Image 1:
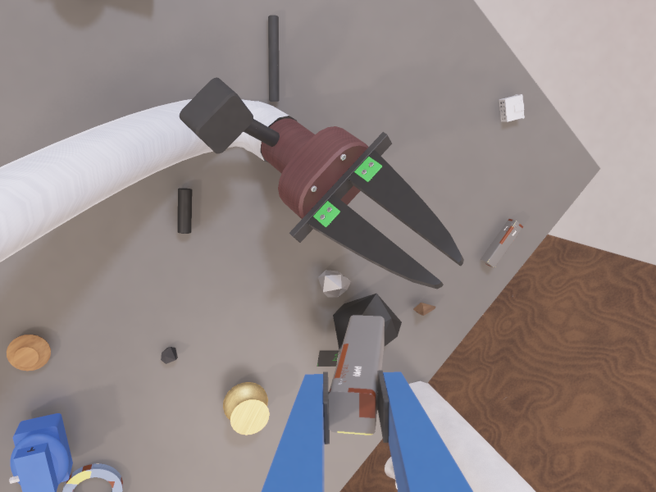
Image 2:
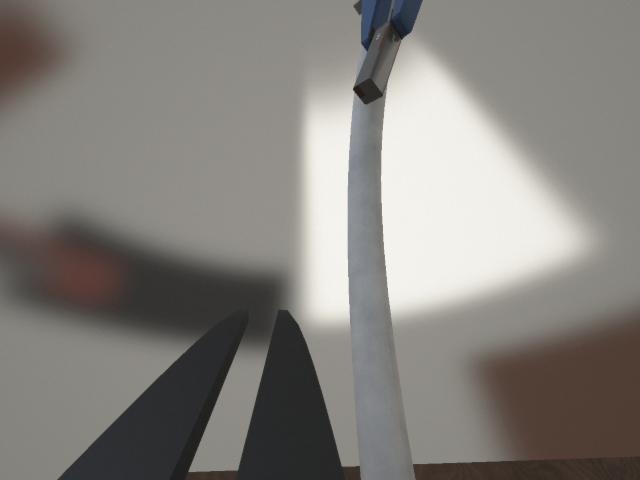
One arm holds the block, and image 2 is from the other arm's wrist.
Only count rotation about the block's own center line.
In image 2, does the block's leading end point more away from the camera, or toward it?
Toward
